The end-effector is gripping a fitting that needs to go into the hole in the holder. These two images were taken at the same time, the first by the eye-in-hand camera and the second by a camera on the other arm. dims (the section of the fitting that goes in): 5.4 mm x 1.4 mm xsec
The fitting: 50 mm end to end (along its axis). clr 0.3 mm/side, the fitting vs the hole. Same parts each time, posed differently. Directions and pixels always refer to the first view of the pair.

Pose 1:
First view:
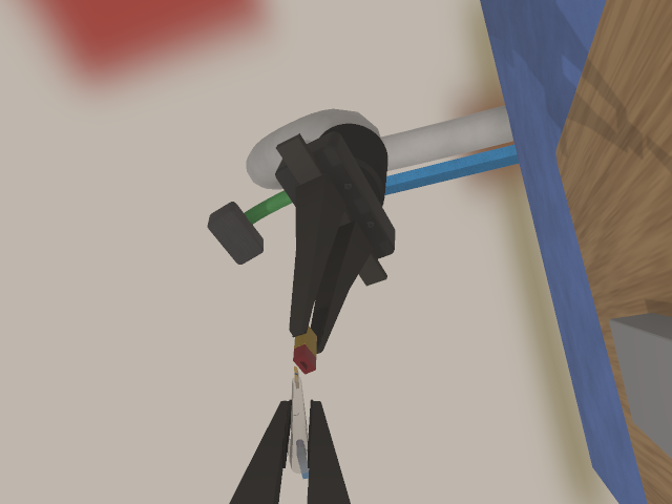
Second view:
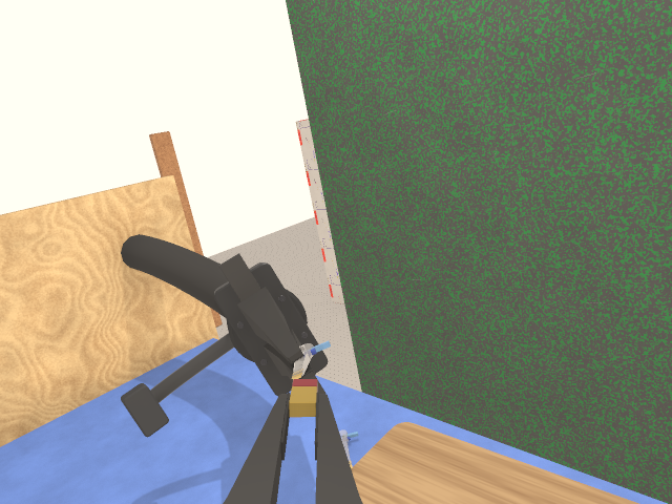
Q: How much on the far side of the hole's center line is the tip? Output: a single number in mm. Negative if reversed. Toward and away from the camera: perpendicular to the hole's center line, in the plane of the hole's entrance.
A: -2.5
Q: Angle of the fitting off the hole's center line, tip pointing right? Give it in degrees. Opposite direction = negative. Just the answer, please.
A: -5.0
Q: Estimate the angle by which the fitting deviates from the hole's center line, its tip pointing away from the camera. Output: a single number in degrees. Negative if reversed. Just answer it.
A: 2.1
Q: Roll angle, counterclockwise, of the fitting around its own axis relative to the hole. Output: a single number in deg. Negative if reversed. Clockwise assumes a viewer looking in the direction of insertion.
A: -22.4
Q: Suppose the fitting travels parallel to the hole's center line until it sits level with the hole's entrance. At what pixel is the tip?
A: [297, 360]

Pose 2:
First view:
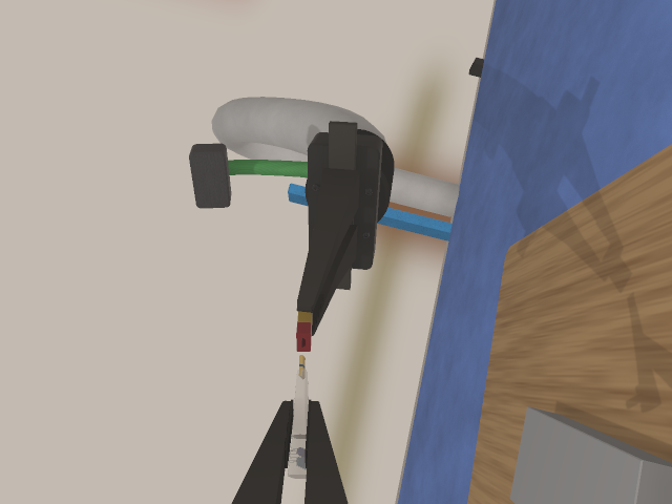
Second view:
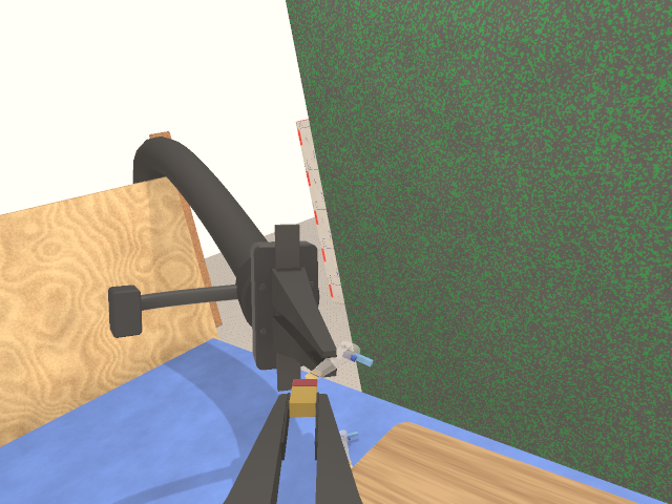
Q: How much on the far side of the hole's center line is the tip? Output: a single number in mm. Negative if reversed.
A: 1.5
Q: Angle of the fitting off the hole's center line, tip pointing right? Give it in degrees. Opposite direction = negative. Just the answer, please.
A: -2.4
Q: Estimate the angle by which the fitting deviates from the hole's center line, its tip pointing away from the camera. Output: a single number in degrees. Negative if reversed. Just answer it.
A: -25.7
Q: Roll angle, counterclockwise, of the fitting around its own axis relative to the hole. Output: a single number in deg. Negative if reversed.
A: 15.3
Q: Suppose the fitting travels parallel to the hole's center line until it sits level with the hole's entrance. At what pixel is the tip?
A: [303, 345]
